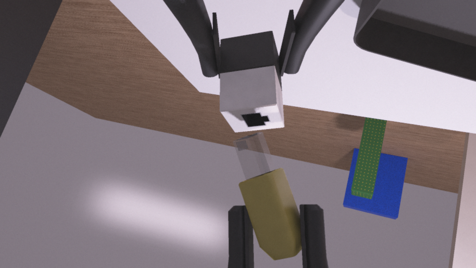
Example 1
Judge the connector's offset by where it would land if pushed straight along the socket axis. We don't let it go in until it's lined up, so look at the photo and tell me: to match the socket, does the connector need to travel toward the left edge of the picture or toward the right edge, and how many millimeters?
Toward the right edge, 3 mm
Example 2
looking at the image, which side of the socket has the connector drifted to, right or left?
left
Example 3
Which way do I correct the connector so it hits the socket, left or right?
right
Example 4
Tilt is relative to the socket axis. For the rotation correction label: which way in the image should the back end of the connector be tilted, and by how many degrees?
Left, 18°
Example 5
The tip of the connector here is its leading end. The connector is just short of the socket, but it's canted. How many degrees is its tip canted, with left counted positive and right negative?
+18°
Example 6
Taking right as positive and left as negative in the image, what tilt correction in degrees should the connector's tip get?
18°
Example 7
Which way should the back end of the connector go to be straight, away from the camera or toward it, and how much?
Toward the camera, 16 degrees.
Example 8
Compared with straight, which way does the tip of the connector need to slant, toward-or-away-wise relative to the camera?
Away from the camera
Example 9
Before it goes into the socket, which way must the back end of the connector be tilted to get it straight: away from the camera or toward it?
The back end must be tilted 16° toward the camera.
